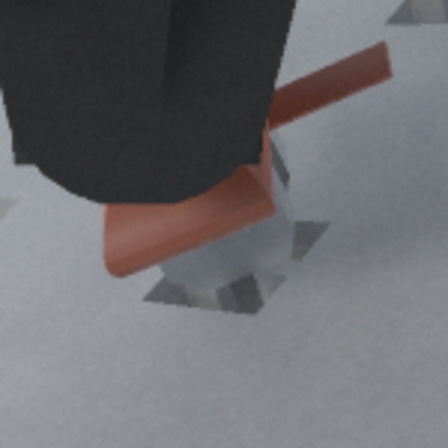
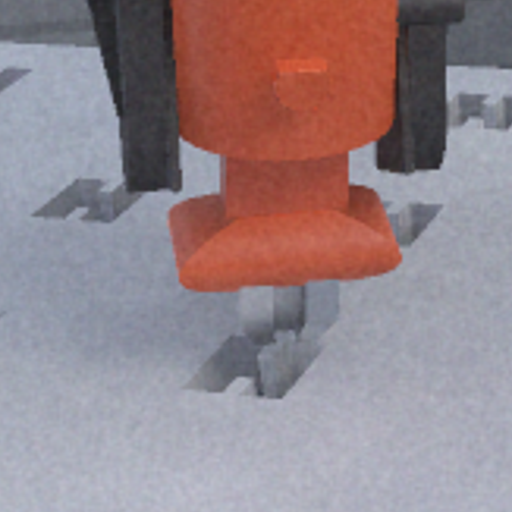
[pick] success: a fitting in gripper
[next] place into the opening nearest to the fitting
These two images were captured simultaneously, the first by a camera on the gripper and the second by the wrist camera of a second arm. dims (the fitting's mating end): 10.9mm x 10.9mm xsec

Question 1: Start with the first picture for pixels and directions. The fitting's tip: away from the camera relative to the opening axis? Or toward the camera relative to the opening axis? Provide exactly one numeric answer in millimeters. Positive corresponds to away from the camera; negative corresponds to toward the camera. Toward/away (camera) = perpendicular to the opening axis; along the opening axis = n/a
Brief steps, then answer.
The first picture: tip at [247, 247], opening at [235, 262]
The second picture: tip at [282, 325], opening at [255, 366]
Let g be the gap along the axis, d the offset away from the first picture's camera, and s the offset to the right in the first picture
s ≈ 1.4 mm
In the first picture it looks 0.8 mm out along the axis: 0.85 g + 0.52 d = 0.8
In the second picture it looks 3.6 mm across the axis (right is positive): -0.97 d - 0.25 s = 3.6
Solving: g = 3.4 mm, d = -4.1 mm
Answer: -4.1
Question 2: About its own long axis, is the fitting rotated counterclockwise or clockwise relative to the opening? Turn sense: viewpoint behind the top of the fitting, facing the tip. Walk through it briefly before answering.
Across its tip, its midline runs from [208, 263] to [287, 231]
Matched to the opening, that would run from [214, 245] to [281, 249]
So it's rolled about 34° counterclockwise
Answer: Counterclockwise
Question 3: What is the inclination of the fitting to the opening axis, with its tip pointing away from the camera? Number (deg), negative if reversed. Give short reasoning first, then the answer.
Tip at [247, 247]
10 mm back along its center line: [195, 154]
If it were straight, that would be at [209, 141]
The difference has a component of 5.4 px toward the camera
At about 6.11 px/mm, that's 5.4 / 6.11 = 0.9 mm
Its top leans asin(0.9 / 10) = 5° that way, so its tip points away from the camera
Answer: 5
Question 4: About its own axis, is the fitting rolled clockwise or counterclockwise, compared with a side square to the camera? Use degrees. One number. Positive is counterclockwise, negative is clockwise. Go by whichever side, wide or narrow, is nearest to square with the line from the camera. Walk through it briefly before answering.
Across its tip, its midline runs from [208, 263] to [287, 231]
Square to the camera, that would run from [210, 270] to [284, 224]
So it's rolled about 16° clockwise
Answer: -16
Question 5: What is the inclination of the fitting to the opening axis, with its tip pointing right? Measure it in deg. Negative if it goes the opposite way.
8
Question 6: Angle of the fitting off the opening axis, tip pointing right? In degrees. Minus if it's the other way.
8
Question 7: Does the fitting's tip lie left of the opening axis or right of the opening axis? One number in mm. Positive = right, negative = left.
1.4
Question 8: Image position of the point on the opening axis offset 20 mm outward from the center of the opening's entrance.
[157, 49]
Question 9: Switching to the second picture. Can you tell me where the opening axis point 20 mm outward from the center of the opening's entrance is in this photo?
[232, 206]
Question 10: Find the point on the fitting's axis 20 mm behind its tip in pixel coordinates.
[284, 173]
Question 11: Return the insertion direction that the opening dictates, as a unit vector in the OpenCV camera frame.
[0.06, 0.93, 0.35]
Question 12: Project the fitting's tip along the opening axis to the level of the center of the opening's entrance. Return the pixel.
[285, 351]
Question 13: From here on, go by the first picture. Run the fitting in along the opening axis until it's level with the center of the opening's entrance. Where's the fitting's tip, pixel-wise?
[259, 280]
